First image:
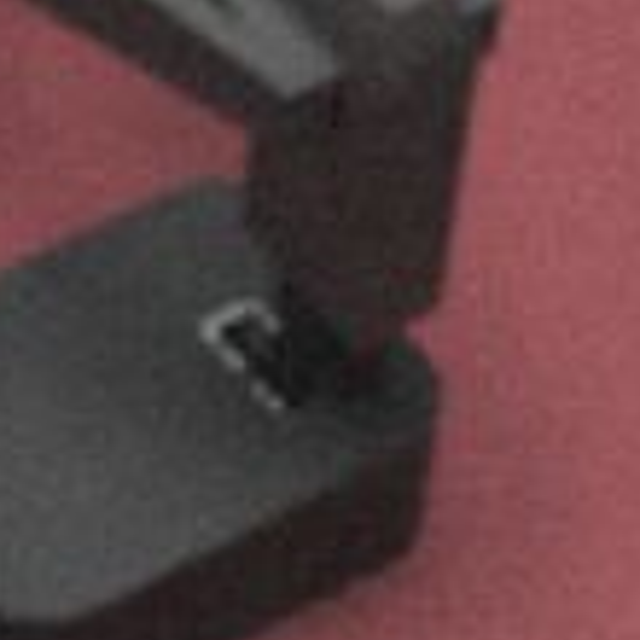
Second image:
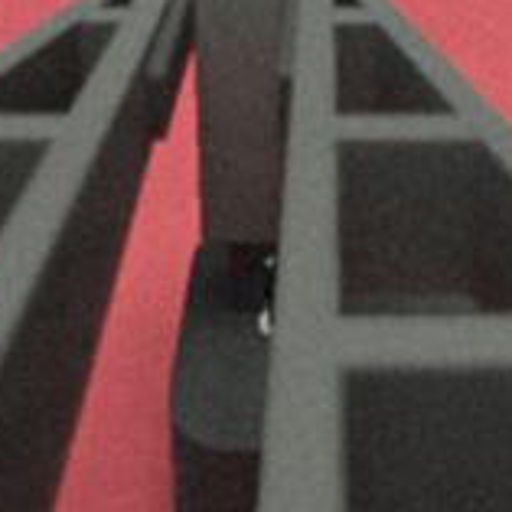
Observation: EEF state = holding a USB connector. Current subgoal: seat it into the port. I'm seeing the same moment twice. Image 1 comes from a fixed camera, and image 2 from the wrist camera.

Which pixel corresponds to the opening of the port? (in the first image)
(269, 360)

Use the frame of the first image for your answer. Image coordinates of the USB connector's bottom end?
(327, 355)

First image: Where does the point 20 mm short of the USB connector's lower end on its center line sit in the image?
(347, 203)

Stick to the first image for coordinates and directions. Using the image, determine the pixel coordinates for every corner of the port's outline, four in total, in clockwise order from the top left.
(206, 328), (251, 306), (332, 392), (286, 415)

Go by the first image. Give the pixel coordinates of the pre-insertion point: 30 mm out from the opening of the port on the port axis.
(296, 129)

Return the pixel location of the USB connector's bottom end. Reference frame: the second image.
(250, 279)

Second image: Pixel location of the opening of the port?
(288, 293)

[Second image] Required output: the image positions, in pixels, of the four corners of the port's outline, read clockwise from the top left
(269, 260), (309, 259), (309, 330), (265, 331)

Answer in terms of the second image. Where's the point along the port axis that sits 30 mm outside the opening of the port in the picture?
(287, 73)

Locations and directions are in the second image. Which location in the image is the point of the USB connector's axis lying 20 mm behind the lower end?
(248, 138)

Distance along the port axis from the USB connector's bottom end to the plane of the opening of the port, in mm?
0.2 mm

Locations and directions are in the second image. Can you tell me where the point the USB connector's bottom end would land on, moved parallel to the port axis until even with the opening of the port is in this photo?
(250, 280)

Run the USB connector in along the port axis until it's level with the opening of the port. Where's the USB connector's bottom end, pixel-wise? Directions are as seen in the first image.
(327, 356)

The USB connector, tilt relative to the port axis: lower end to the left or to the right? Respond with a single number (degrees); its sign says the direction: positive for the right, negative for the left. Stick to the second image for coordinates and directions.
0

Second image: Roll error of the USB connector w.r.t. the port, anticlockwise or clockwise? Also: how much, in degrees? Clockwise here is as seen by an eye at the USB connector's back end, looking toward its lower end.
1 degree clockwise

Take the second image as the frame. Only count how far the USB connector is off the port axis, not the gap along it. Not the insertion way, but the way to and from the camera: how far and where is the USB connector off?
2.7 mm too far from the camera

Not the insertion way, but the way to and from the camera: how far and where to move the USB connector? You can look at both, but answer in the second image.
2.7 mm closer to the camera
